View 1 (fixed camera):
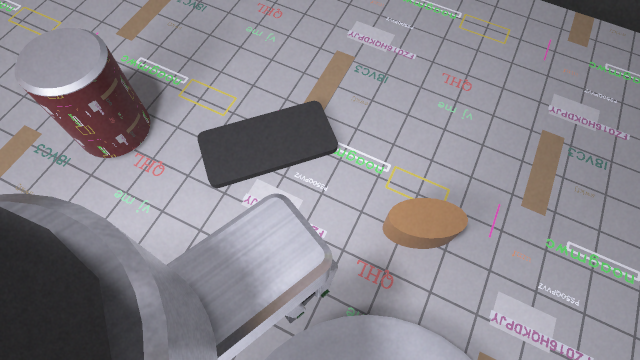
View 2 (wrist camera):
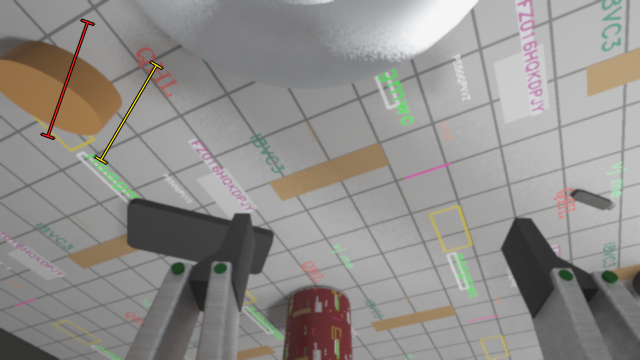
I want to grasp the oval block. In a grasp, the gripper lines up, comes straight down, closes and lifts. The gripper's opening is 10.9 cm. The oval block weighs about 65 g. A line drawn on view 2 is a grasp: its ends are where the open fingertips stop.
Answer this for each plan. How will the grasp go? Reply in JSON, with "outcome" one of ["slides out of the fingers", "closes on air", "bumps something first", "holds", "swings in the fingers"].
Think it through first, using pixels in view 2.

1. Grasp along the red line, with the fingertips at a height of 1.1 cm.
Open fingertips: [47, 136] and [87, 22]
Way in: clear.
The fingers overlap it by 2.3 cm from their tips.
Width at the pads: 3.8 cm
Once gripped, the pads press on it head-on.
Weight: about 65 g
Center of mass: [60, 88], 0.0 cm horizontally from the middle of where it's gripped
The pads can hold that.
Answer: {"outcome": "holds"}
